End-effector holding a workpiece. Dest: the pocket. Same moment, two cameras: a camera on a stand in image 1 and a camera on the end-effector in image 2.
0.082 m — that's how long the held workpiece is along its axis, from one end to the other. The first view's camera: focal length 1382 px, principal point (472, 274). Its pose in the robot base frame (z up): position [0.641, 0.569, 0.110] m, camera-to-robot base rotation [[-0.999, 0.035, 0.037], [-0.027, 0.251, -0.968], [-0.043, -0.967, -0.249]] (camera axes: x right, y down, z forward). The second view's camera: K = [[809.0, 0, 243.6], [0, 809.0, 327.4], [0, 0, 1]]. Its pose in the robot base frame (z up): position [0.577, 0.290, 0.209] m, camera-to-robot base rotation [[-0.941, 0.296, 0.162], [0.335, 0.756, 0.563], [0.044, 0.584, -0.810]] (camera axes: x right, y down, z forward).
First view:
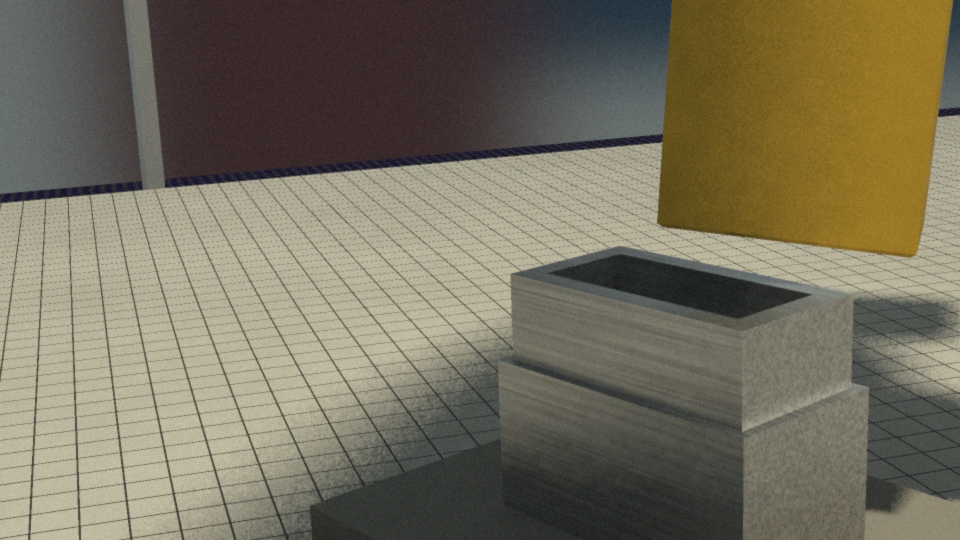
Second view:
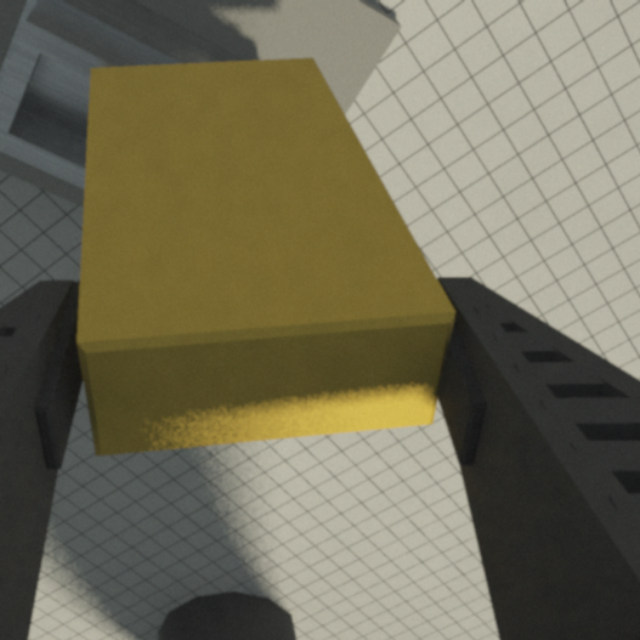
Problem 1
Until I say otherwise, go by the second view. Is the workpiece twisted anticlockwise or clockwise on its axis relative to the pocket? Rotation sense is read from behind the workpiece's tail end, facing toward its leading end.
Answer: anticlockwise

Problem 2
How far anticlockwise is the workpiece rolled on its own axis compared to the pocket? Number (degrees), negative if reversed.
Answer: +29
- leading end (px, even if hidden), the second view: (204, 105)
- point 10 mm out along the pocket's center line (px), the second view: (117, 161)
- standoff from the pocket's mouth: 7.6 mm
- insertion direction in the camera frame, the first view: [0.04, 0.97, 0.25]

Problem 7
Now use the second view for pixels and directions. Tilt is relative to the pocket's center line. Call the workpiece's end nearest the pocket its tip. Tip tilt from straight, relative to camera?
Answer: 2° toward the camera.

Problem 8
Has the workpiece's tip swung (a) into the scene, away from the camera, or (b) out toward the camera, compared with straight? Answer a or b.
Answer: b
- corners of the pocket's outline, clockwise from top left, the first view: (546, 273), (620, 253), (812, 294), (738, 319)
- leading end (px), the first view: (790, 229)

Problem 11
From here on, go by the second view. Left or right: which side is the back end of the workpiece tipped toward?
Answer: Right

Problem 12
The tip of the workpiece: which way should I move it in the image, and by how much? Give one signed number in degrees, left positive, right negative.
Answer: -5°
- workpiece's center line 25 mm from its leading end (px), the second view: (218, 164)

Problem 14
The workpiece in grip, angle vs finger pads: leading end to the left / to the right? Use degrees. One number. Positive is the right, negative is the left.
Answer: -7
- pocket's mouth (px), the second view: (121, 141)
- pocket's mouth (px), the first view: (673, 283)
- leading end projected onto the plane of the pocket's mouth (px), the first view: (789, 273)

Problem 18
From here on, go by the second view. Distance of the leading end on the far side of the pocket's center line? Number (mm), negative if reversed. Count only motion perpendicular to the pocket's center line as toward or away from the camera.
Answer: -12.6

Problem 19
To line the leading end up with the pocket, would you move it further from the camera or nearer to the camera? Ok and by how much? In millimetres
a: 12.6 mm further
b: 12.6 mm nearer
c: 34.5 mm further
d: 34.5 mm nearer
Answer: a
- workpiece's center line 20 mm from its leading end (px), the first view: (802, 111)
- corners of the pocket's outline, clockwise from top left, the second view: (39, 52), (232, 149), (192, 218), (7, 132)
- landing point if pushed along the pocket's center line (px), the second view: (204, 92)
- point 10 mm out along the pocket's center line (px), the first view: (673, 224)

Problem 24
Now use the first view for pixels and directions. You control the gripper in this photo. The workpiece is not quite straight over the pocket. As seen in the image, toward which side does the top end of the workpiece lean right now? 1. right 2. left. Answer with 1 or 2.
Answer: 1

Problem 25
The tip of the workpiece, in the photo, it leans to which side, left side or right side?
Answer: left
